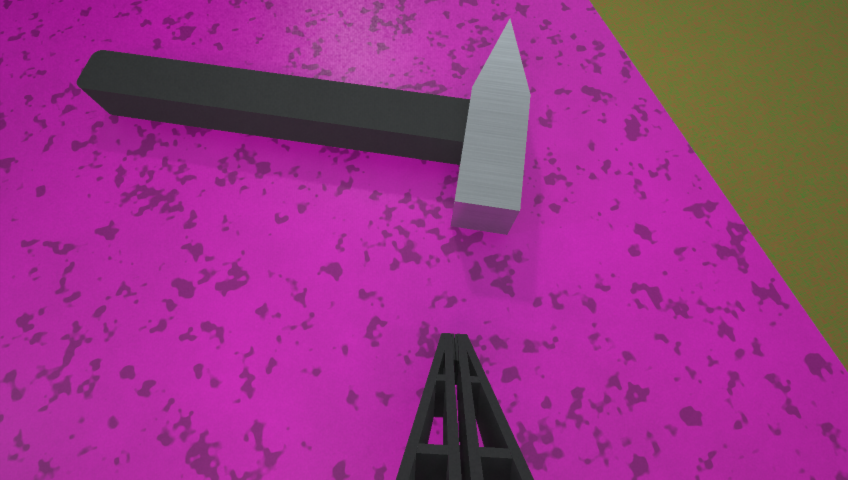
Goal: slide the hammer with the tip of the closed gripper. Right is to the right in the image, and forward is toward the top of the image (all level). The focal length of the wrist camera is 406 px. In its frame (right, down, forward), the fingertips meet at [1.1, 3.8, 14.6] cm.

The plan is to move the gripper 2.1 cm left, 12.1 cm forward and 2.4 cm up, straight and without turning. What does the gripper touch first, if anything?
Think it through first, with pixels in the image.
Path of the gripper's tip: [453, 345] to [398, 34]
Height above the table: 1.1 cm to 3.6 cm
Nothing is in the way.
Answer: Nothing

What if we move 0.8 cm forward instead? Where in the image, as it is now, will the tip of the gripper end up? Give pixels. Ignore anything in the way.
[452, 321]
